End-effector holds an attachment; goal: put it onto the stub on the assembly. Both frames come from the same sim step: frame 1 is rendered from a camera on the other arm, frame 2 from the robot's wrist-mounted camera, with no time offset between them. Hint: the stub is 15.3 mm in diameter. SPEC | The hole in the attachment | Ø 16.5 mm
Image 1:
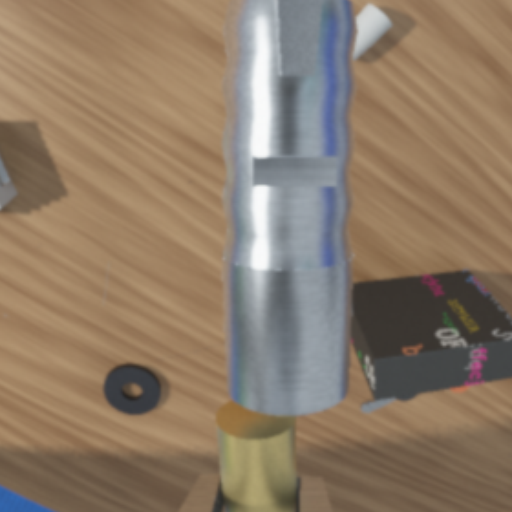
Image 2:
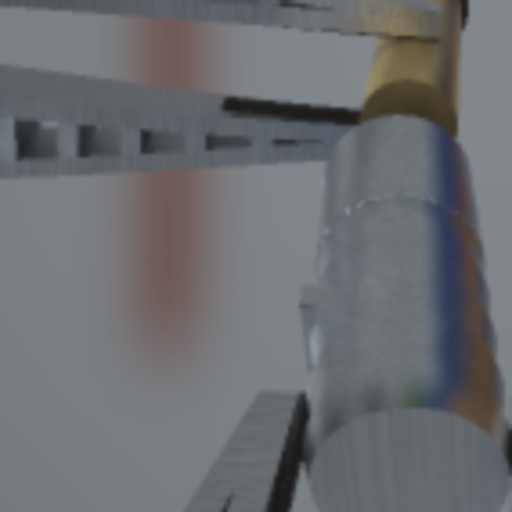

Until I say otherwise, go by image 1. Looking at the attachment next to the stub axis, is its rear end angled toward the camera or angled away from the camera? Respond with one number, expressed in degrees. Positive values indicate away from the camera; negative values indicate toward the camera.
4

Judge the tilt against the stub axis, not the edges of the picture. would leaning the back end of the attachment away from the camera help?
no

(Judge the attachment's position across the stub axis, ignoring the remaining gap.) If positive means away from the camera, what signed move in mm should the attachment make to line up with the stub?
+1.1 mm

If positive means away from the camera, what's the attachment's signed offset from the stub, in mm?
-1.1 mm

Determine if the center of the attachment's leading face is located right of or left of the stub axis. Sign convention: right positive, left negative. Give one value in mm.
6.2

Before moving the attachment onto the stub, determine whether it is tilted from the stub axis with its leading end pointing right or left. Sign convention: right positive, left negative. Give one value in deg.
-1
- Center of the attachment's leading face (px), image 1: (288, 387)
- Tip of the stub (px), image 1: (255, 416)
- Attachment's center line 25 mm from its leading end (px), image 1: (287, 252)
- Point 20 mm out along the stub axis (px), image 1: (251, 319)
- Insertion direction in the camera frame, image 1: [-0.02, 0.94, 0.34]
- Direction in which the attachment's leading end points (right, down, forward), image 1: [-0.02, 0.96, 0.27]
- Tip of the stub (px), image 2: (408, 125)
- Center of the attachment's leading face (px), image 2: (397, 181)
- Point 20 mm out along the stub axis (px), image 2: (400, 184)
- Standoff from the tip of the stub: 6.9 mm
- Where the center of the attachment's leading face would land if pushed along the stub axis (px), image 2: (400, 161)
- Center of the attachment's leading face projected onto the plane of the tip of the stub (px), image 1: (288, 418)

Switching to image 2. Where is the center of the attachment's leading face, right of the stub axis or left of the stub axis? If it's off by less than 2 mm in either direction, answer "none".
none
